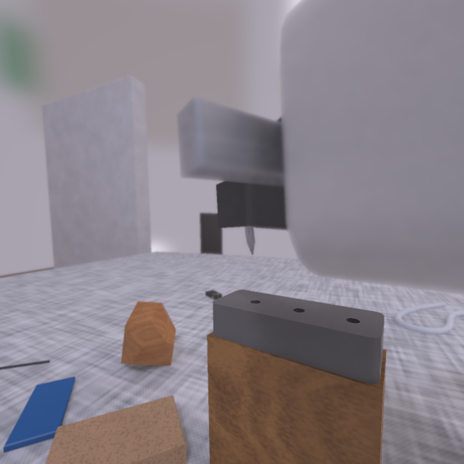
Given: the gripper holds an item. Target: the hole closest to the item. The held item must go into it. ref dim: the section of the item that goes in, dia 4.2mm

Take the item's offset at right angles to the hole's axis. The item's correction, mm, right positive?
1.2 mm
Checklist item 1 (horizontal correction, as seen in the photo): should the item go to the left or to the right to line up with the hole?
Right
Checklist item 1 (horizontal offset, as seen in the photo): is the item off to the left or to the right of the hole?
Left
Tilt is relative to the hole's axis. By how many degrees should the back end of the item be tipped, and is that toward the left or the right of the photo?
7°, toward the right.
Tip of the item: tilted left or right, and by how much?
Right by 7°
